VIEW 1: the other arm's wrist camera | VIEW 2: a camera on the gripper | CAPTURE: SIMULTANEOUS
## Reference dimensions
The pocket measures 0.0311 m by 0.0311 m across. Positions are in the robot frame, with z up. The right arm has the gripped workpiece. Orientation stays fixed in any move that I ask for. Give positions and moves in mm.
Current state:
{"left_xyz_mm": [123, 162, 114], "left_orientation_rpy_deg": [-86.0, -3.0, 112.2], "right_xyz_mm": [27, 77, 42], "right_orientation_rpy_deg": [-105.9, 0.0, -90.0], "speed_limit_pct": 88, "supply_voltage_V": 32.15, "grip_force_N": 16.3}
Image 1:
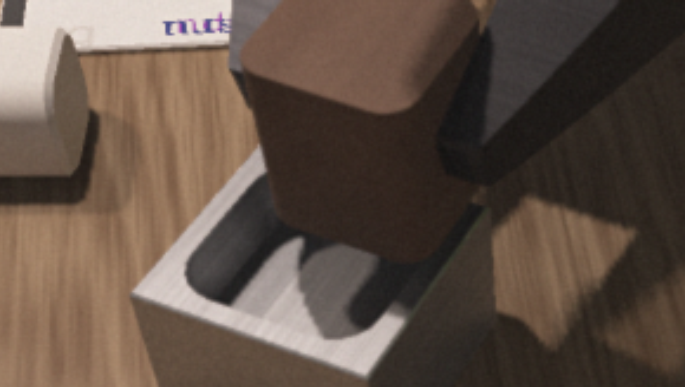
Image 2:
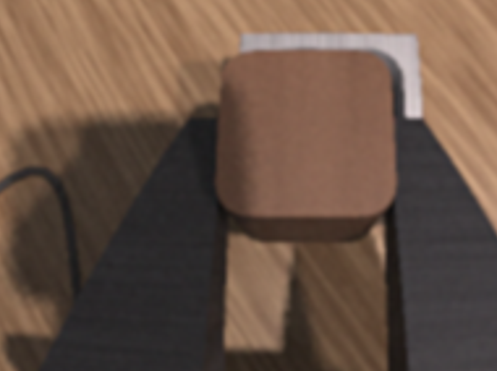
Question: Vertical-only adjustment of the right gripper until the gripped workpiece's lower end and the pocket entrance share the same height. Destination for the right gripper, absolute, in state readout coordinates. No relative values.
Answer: [27, 77, 39]
